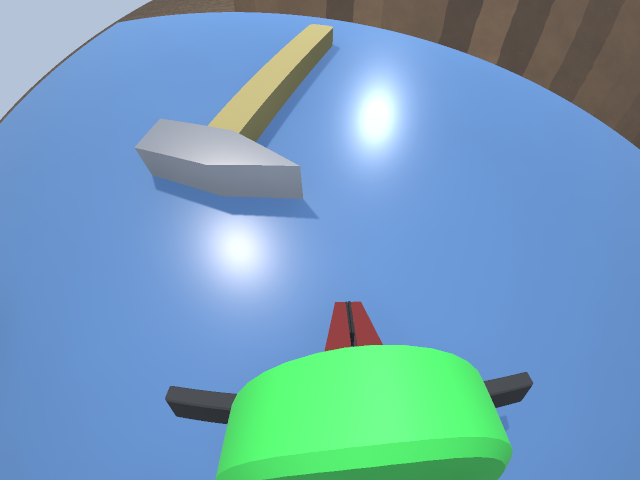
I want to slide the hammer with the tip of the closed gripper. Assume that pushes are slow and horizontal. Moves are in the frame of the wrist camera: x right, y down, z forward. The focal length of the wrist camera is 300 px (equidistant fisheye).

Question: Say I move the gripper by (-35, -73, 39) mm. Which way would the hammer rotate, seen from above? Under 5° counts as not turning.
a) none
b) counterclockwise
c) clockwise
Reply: b

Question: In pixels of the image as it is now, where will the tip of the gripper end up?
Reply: (276, 156)

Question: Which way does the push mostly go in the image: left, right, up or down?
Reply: up

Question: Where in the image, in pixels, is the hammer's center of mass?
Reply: (213, 146)

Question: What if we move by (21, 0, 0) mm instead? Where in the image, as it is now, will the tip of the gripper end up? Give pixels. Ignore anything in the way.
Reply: (398, 306)
